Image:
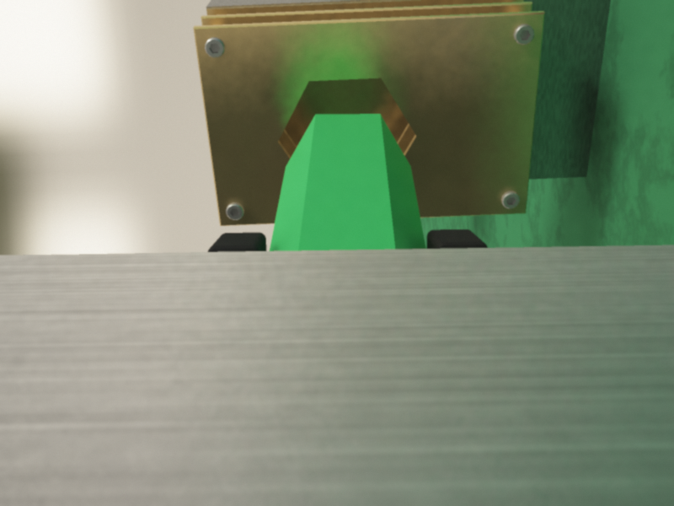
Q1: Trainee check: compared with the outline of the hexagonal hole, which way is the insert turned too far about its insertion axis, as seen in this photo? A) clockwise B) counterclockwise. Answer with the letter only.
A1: A
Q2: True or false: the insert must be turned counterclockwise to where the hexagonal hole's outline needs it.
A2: True
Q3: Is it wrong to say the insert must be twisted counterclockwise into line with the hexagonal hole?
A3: No
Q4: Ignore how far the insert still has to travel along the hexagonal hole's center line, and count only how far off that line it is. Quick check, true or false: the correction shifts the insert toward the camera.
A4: True
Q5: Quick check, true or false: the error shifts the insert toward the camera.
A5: False
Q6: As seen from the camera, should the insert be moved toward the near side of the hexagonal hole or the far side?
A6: near
